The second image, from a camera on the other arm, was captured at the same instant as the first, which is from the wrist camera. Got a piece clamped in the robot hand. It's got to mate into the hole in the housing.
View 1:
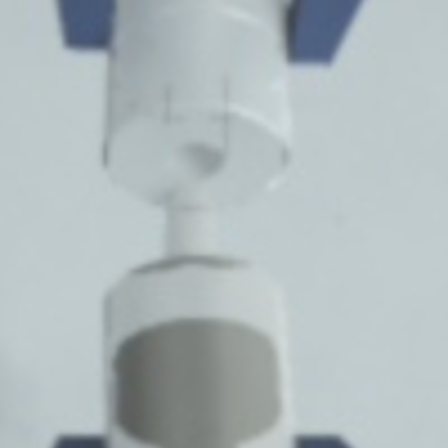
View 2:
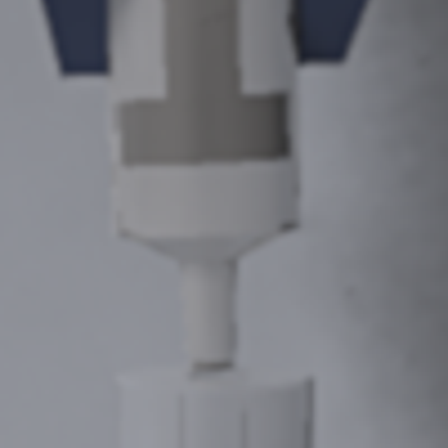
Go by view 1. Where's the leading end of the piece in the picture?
x=186, y=196
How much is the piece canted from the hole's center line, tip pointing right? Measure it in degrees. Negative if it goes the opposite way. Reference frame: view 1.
-3
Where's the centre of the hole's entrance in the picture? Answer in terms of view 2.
x=214, y=375
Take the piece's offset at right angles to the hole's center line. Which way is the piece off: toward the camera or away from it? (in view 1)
Away from the camera, 5.8 mm.
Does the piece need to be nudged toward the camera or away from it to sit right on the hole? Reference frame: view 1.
Toward it
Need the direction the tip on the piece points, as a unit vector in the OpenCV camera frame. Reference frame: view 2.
[0.05, 0.97, 0.22]
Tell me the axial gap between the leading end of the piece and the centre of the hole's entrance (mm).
0.3 mm
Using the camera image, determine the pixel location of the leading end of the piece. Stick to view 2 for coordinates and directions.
x=211, y=365
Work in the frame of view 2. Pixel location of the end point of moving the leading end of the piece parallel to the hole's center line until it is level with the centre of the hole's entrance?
x=211, y=368
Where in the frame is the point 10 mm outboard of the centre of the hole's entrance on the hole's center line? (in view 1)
x=194, y=247
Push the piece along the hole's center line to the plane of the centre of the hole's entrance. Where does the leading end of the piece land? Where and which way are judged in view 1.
x=186, y=194
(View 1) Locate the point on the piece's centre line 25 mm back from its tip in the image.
x=197, y=409
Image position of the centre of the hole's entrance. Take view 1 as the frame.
x=195, y=161
